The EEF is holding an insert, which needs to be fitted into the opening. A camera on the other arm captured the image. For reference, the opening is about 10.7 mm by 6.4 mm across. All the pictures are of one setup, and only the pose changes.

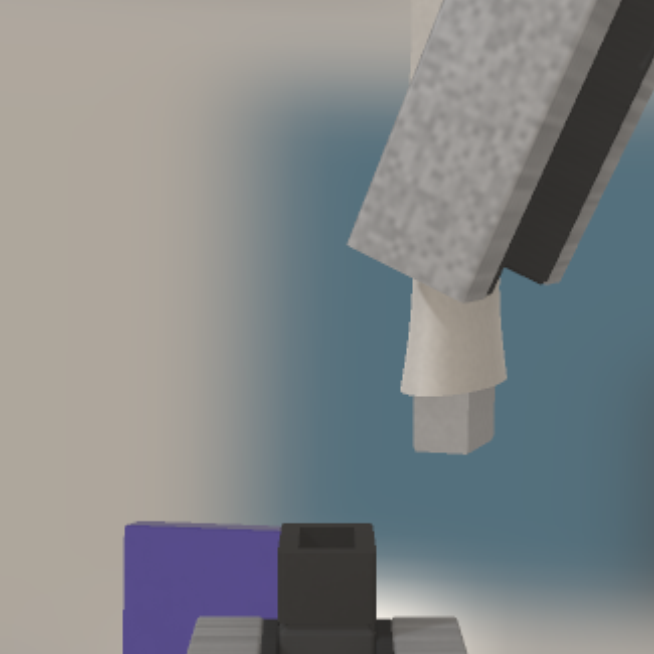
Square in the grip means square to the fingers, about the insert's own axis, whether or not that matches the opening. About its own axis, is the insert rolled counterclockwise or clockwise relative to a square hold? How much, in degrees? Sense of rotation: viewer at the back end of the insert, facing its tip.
0 deg
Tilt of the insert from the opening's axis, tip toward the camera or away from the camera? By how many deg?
1 deg away

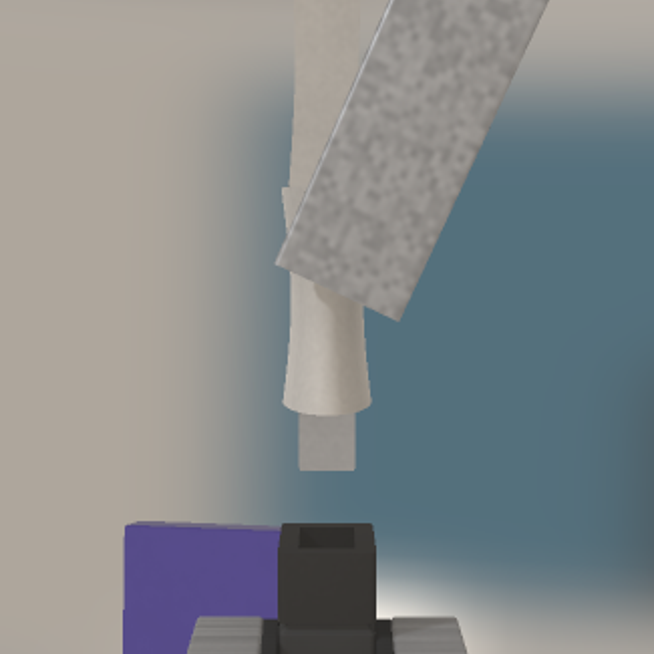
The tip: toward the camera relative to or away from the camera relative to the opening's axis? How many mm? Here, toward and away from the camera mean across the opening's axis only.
0.0 mm
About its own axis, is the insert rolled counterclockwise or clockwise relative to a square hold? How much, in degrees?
0 deg
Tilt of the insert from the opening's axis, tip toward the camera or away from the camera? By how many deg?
0 deg

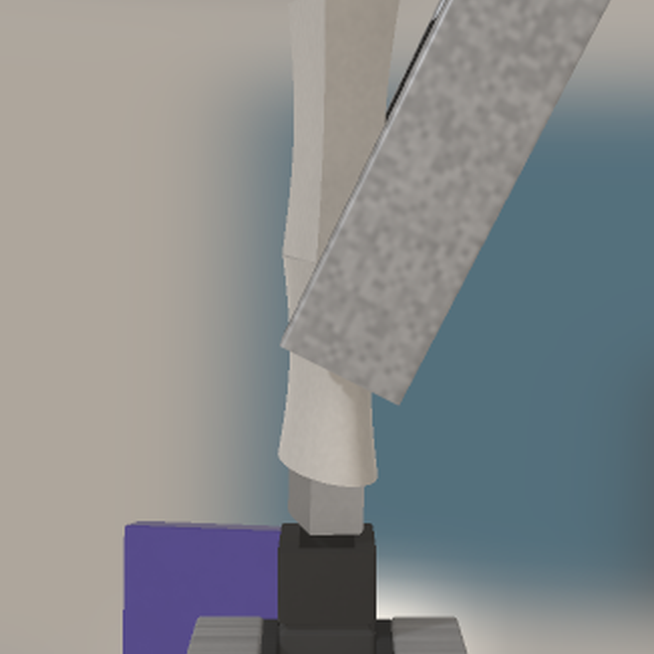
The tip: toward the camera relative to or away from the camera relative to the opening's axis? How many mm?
1.5 mm away
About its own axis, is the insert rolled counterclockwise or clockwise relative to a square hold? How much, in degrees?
15 deg counterclockwise
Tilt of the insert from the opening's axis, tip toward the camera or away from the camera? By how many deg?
2 deg away

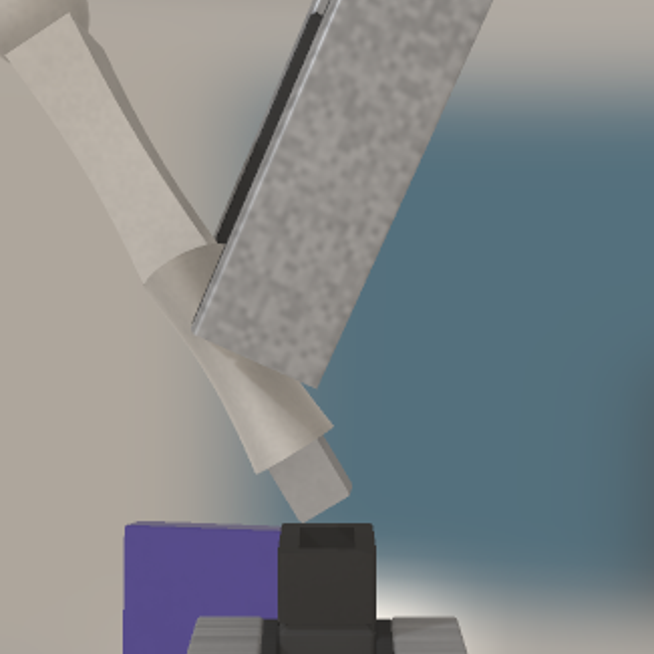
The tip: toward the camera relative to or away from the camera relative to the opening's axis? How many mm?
3.7 mm toward
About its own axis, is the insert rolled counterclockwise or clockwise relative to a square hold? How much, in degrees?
6 deg clockwise
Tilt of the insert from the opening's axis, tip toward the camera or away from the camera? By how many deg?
7 deg toward

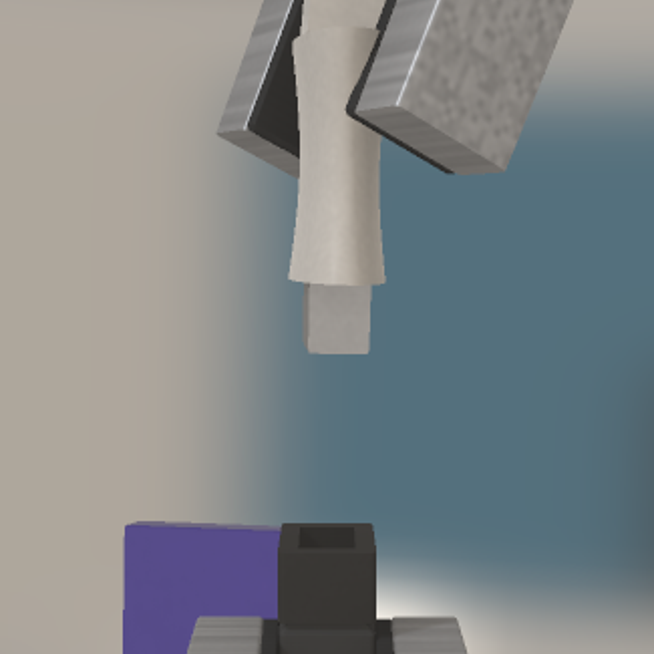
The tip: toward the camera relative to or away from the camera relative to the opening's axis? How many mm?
8.3 mm toward
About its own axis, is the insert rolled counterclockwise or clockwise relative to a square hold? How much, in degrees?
25 deg clockwise
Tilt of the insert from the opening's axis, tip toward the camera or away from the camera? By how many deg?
0 deg

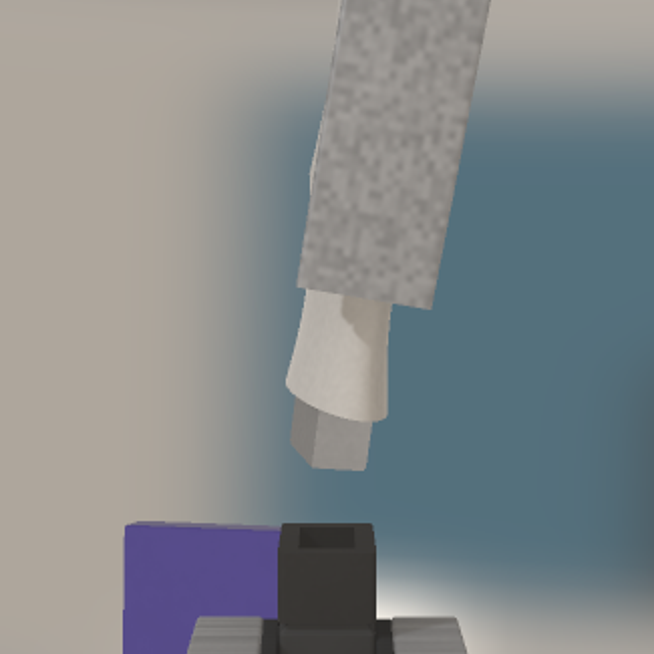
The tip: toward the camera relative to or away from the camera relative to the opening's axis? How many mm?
0.0 mm
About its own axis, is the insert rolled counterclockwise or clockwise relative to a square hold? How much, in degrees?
15 deg counterclockwise
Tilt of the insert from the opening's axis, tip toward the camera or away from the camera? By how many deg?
4 deg away

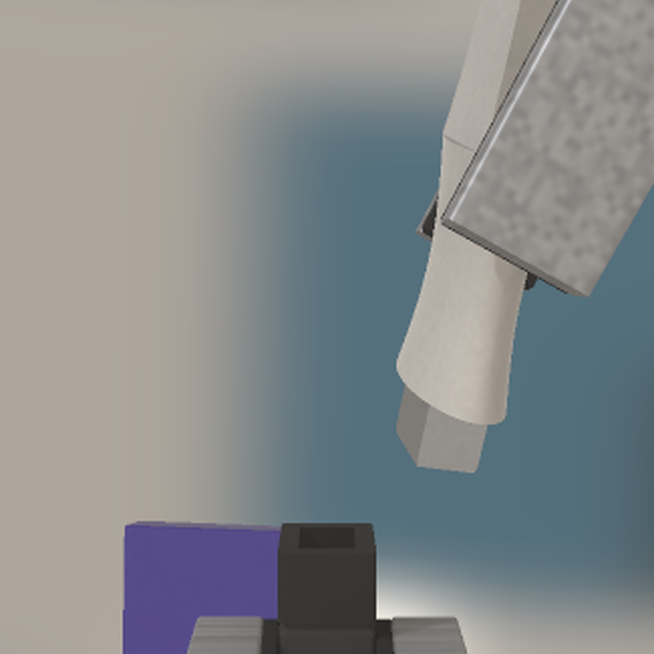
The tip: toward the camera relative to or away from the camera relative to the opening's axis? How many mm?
14.1 mm toward
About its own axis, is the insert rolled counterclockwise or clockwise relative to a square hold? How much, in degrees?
11 deg counterclockwise
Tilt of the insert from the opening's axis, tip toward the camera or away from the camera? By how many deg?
8 deg away

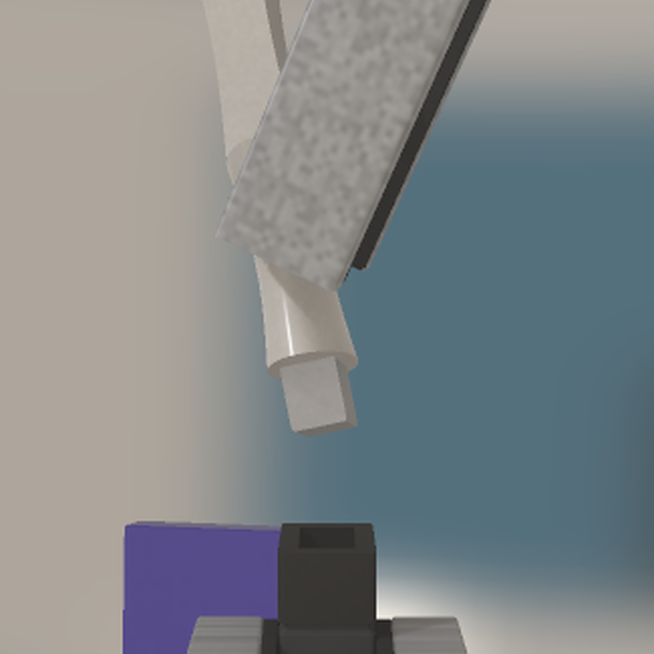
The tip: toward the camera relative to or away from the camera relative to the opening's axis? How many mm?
0.0 mm
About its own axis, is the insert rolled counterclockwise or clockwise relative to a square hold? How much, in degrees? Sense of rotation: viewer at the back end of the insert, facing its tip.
2 deg counterclockwise
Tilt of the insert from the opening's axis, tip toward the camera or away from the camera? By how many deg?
14 deg toward
